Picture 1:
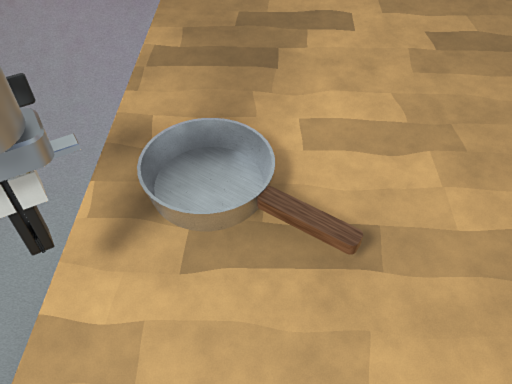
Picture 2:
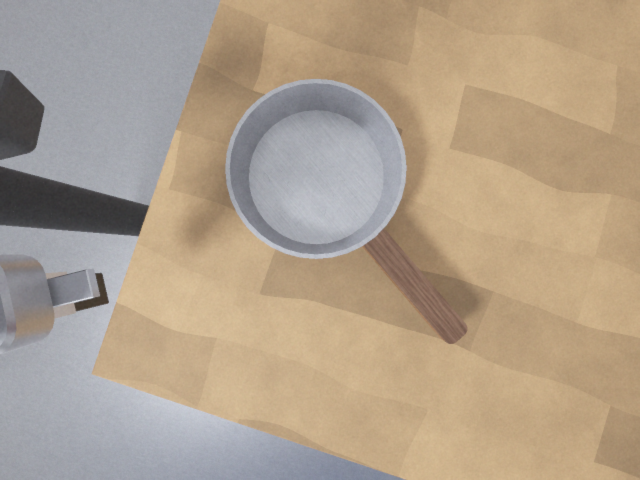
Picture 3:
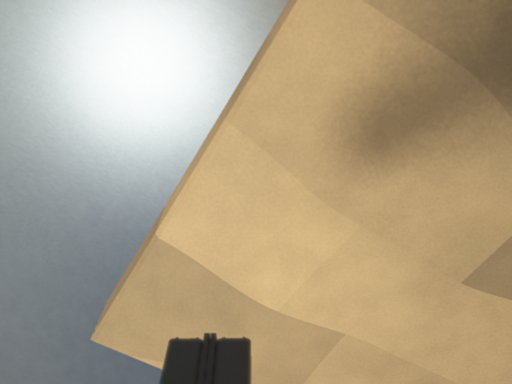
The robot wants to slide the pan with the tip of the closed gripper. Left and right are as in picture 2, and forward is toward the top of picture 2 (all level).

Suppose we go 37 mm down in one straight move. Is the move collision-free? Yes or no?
Yes
